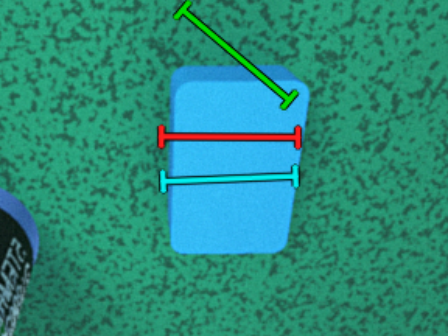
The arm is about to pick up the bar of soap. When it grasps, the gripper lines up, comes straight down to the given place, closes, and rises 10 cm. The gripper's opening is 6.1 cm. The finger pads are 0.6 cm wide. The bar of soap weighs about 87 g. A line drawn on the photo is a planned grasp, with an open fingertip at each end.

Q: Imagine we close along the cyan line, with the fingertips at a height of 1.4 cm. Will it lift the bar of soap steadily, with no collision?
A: Yes
